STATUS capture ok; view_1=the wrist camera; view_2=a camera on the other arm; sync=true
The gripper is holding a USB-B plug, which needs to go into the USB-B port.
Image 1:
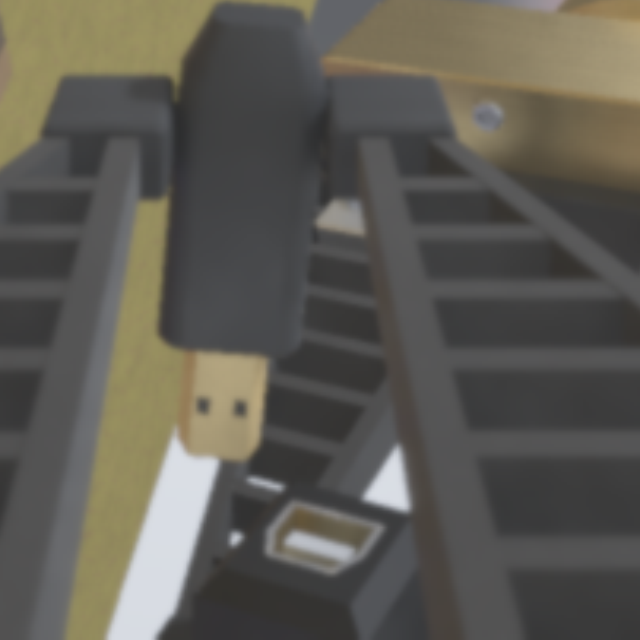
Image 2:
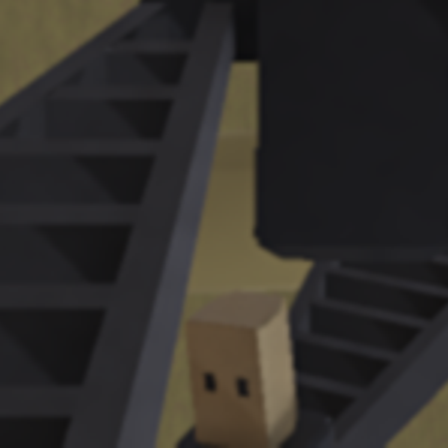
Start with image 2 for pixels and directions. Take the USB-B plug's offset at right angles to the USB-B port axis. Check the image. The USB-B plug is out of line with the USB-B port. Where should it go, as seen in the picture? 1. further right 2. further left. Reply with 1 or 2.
1
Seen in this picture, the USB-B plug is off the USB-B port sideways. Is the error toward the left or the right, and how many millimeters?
Toward the left, 10.6 mm
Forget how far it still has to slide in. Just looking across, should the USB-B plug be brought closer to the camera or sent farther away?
closer
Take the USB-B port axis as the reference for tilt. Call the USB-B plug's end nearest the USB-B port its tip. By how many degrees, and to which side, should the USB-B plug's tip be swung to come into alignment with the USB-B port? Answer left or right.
6 degrees, right
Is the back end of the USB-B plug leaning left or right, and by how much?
Right, 6°
